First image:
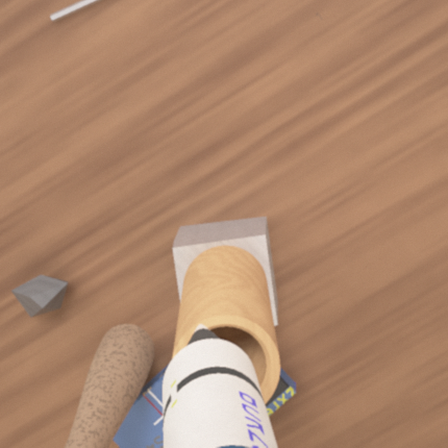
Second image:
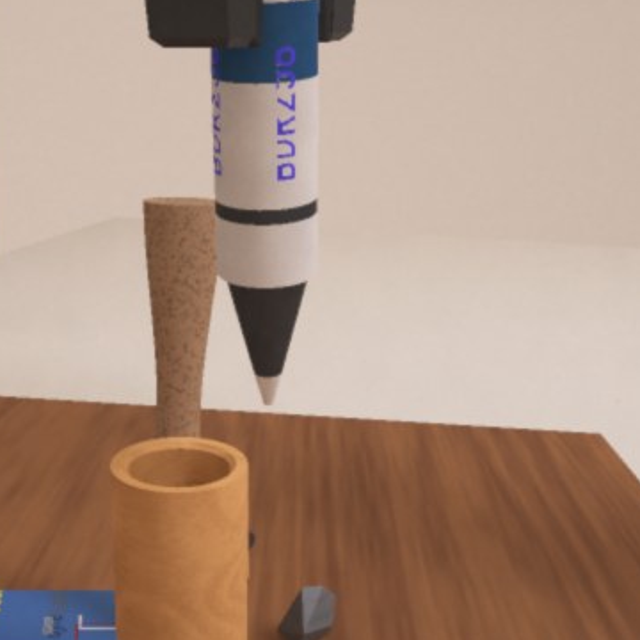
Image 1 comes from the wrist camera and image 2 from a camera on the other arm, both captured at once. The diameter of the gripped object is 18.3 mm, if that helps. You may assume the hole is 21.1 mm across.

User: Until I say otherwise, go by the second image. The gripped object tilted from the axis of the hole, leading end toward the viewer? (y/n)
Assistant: no

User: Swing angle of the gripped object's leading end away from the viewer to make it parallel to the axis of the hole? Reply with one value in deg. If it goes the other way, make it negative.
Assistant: -6

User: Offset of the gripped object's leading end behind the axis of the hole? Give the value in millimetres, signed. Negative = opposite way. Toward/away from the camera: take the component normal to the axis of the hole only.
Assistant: -6.2

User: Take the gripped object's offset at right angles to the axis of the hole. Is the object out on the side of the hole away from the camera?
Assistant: No

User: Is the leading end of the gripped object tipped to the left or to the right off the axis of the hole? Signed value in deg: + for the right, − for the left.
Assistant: 1

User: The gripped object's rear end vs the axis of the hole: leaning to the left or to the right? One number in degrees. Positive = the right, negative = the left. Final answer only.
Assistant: -1

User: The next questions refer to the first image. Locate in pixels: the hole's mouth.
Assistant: (225, 368)

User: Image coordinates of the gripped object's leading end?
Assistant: (200, 328)

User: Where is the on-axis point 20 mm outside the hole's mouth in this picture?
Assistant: (226, 413)

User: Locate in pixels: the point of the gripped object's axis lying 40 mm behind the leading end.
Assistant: (215, 421)

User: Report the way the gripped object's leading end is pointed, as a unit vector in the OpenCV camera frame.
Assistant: [-0.12, -0.01, 0.99]

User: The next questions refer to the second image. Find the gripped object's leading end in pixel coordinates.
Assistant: (268, 403)

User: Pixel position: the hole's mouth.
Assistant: (179, 463)

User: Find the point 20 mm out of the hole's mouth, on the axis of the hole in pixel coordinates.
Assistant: (177, 369)

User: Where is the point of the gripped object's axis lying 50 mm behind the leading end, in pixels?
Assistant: (265, 148)

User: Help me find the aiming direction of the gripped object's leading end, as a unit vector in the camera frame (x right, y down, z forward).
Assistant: [0.04, 0.93, 0.37]

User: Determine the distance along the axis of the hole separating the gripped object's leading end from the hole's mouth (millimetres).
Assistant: 15.2 mm

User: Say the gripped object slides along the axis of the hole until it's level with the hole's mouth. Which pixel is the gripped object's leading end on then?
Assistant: (267, 476)

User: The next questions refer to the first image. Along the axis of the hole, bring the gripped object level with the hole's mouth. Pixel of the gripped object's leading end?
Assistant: (202, 300)

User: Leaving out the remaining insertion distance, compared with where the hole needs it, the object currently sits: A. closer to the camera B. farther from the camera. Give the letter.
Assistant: A
